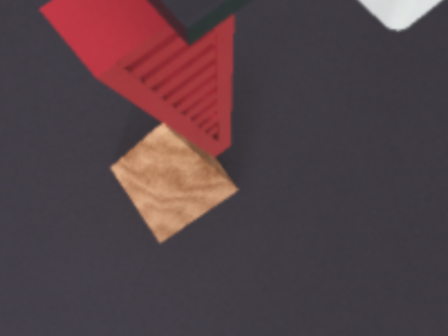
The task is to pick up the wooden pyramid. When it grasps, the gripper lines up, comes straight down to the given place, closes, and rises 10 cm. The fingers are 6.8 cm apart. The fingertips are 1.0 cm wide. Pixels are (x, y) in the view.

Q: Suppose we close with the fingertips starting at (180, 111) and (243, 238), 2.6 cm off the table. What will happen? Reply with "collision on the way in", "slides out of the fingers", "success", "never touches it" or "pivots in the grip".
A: success
